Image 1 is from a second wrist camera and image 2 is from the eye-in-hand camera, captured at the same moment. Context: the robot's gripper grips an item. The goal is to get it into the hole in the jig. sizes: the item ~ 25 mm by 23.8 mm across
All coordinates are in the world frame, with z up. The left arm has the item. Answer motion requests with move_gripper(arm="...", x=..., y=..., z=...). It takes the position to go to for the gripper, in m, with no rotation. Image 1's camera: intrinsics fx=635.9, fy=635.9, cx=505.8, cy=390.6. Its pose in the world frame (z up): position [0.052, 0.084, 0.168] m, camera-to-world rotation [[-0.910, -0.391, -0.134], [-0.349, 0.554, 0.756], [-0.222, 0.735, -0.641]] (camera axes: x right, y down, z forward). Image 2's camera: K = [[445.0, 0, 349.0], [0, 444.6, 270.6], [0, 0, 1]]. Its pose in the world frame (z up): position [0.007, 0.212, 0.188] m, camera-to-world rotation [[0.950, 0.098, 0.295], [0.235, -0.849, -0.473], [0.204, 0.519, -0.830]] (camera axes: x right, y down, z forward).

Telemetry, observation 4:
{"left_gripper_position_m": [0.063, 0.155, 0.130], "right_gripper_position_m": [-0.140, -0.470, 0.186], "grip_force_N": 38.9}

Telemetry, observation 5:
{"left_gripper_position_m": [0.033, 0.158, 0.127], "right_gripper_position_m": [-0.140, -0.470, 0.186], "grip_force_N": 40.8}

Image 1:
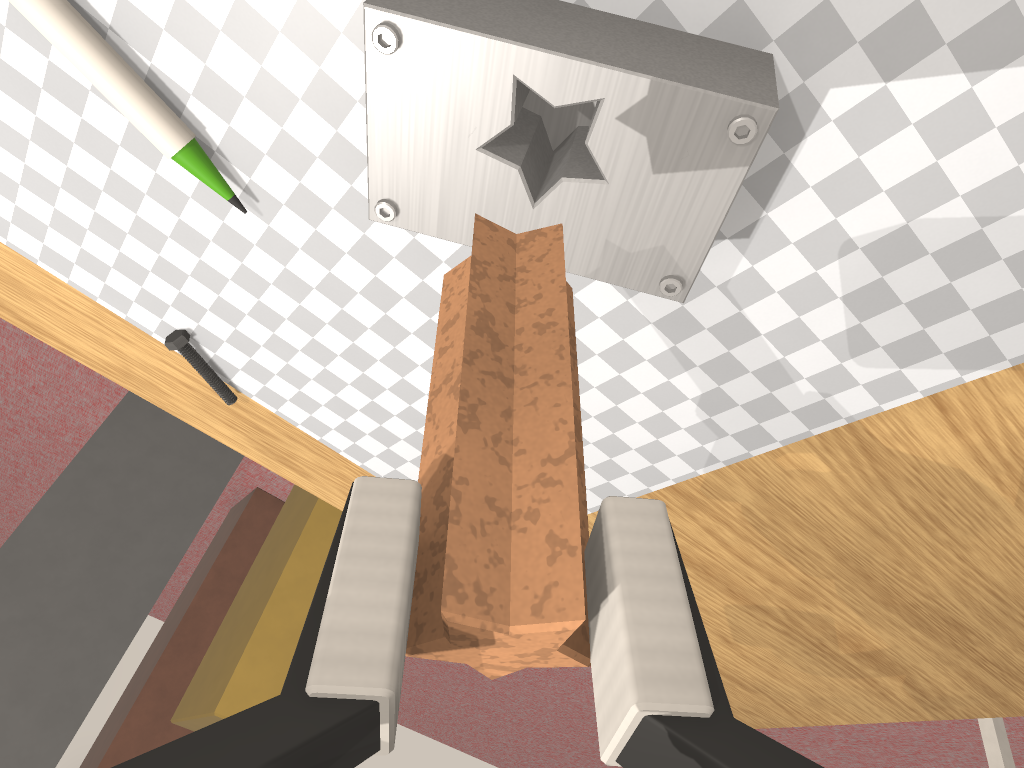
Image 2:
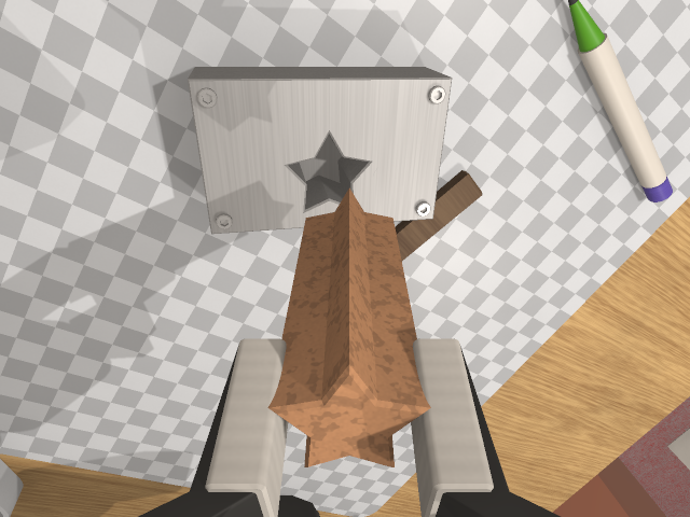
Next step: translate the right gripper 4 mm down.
move_gripper(arm="right", x=-0.140, y=-0.470, z=0.182)
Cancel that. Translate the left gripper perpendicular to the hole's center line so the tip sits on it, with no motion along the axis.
move_gripper(arm="left", x=0.034, y=0.158, z=0.127)
